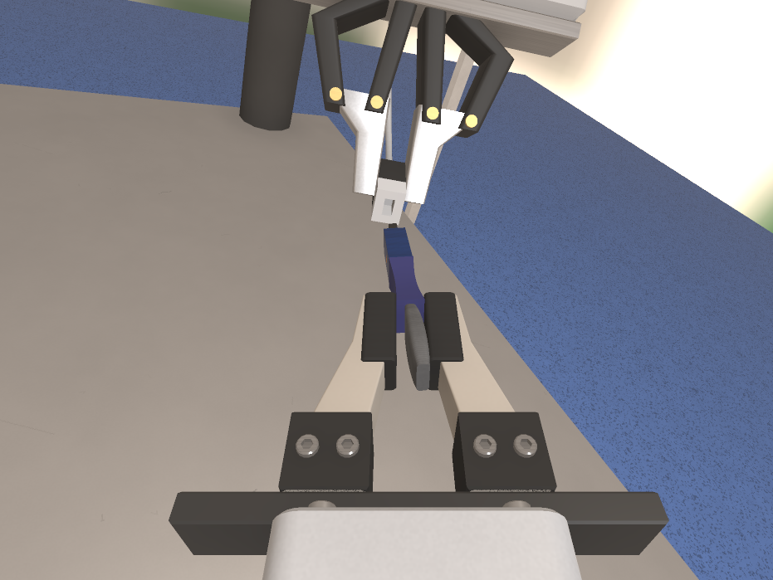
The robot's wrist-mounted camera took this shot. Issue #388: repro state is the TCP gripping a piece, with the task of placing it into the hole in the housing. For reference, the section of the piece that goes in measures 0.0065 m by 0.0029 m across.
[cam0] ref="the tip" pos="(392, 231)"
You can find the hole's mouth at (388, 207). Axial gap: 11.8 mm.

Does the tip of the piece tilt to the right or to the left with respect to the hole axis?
left
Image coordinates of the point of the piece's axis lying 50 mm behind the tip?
(409, 311)
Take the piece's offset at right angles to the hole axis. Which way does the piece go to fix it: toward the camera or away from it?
Toward the camera, 2.4 mm.
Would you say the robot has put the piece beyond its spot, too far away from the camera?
Yes
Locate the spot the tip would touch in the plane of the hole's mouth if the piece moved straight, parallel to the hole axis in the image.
(392, 212)
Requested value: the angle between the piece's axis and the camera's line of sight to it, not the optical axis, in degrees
27 degrees
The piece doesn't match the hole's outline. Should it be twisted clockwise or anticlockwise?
clockwise
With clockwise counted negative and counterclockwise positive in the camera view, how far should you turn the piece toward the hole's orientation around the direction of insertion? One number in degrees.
-11°
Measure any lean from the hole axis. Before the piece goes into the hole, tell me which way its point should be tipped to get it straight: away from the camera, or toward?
Toward
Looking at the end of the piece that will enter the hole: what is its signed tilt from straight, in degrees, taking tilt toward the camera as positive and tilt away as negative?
-10°
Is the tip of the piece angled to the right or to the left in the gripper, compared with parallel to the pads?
left
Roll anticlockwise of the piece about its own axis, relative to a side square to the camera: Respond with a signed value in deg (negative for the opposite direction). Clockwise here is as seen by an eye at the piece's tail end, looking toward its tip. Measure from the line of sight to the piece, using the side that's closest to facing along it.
-10
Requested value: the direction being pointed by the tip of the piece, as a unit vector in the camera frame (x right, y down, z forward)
[-0.10, -0.54, 0.84]
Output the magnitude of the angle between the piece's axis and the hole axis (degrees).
11 degrees
